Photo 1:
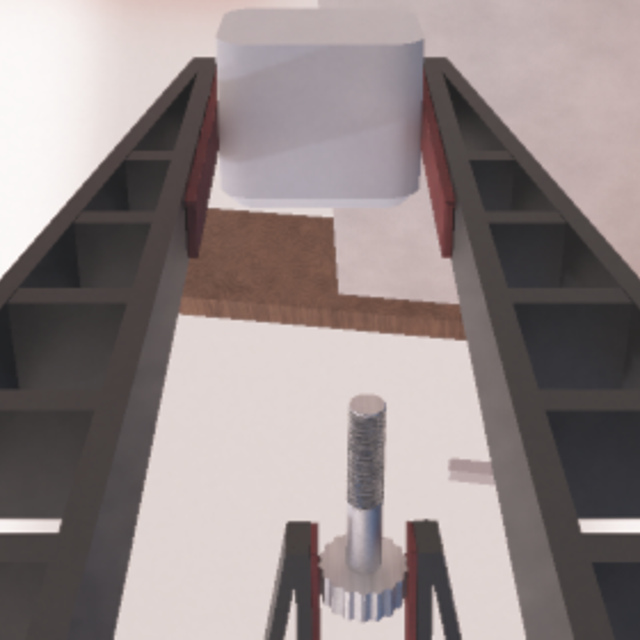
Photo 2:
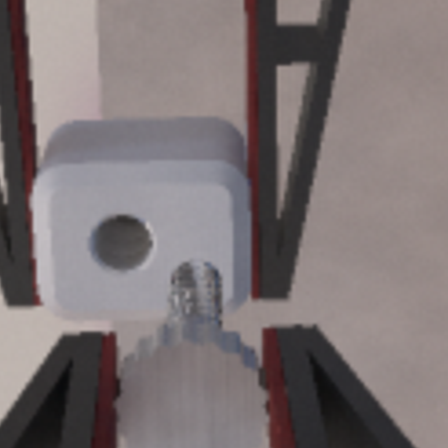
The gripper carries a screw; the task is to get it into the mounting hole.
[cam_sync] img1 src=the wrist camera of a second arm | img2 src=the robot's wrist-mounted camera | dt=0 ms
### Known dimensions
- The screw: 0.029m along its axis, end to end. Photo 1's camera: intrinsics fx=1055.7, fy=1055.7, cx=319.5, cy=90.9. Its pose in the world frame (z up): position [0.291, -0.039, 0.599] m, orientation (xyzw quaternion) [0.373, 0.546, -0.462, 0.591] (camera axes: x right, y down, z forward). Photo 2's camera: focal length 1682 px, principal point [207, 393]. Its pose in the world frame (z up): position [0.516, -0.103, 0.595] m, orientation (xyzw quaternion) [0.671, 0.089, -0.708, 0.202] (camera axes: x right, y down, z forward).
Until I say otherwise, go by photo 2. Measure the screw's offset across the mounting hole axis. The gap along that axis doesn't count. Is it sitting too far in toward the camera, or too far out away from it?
Too far in toward the camera
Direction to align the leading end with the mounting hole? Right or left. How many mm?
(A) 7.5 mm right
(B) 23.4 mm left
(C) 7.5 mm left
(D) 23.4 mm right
C
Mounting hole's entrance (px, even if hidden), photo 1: [303, 186]
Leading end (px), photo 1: [367, 403]
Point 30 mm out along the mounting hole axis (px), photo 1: [304, 395]
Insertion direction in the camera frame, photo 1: [0.00, -0.95, -0.30]
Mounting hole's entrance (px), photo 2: [122, 244]
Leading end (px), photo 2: [195, 283]
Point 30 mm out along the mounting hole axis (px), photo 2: [109, 348]
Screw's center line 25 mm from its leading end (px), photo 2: [192, 392]
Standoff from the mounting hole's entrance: 27.7 mm
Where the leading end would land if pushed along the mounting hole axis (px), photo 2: [196, 195]
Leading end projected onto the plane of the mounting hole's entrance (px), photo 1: [370, 203]
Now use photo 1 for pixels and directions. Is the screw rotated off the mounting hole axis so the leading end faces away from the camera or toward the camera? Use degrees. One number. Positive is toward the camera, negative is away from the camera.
0
